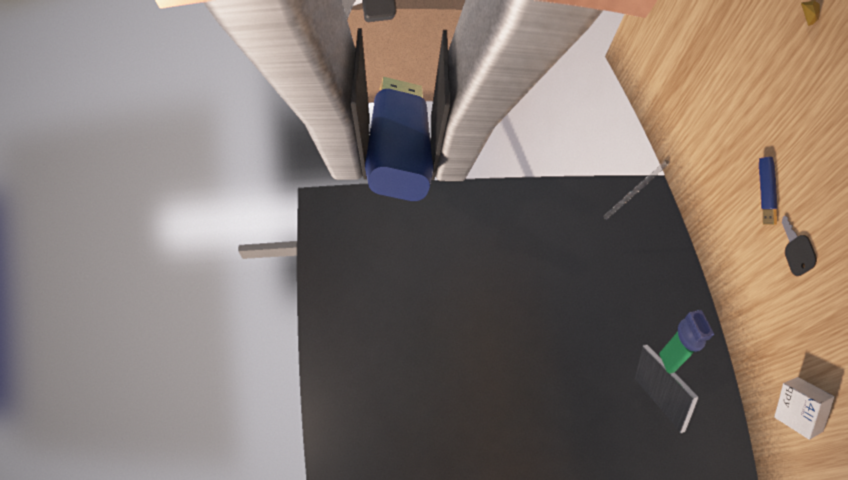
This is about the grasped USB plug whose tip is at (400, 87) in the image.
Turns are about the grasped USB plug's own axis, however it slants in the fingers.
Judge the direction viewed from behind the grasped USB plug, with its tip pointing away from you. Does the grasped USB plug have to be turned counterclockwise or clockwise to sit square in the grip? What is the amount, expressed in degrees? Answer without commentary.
14° counterclockwise
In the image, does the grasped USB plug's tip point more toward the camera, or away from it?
Away
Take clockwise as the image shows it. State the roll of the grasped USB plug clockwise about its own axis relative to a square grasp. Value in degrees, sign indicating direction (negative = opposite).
14
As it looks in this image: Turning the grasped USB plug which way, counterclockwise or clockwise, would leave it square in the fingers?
Counterclockwise
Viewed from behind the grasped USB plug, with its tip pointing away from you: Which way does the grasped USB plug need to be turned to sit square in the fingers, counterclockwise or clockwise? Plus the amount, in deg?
14° counterclockwise
